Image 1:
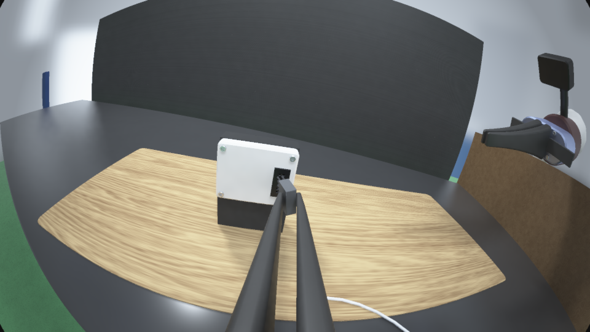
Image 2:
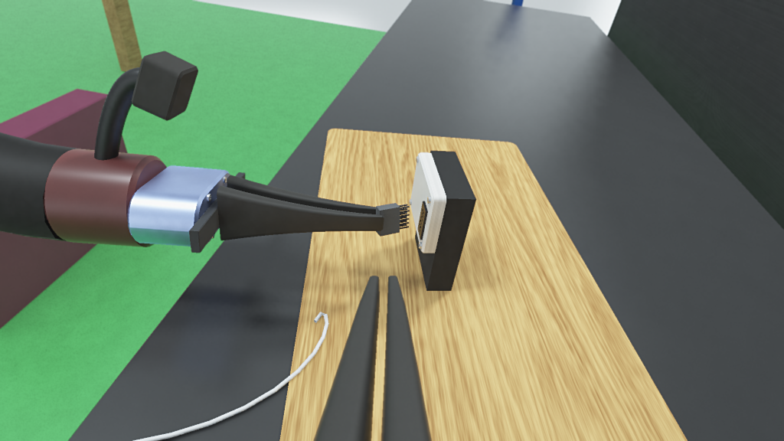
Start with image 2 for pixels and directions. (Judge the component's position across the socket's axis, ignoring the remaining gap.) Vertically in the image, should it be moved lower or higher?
Lower
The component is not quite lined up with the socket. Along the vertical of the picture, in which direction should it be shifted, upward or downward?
Downward
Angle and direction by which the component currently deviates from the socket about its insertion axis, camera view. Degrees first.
11.6° counterclockwise
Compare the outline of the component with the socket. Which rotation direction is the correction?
Clockwise
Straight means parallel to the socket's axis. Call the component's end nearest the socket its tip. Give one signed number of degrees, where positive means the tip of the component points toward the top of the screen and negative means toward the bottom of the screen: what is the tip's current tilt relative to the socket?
11.0
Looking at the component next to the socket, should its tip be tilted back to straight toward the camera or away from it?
Its tip should be tilted back toward the camera.
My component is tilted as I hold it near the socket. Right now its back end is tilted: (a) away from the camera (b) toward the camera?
b
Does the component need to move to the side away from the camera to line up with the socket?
Yes
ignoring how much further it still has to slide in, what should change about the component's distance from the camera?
make it farther
